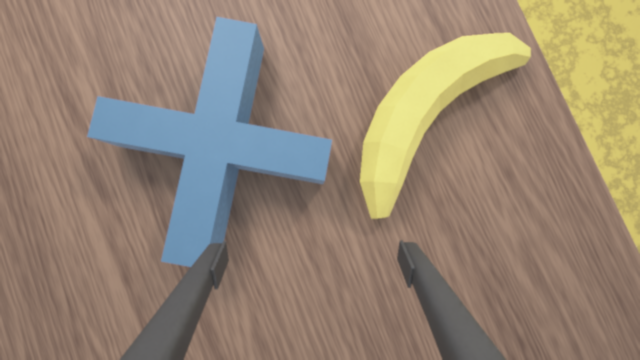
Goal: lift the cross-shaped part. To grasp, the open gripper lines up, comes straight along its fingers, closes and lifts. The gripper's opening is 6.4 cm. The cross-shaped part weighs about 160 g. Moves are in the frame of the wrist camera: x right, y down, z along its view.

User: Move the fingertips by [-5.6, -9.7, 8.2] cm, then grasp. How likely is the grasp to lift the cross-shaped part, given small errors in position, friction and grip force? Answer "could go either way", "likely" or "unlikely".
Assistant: likely
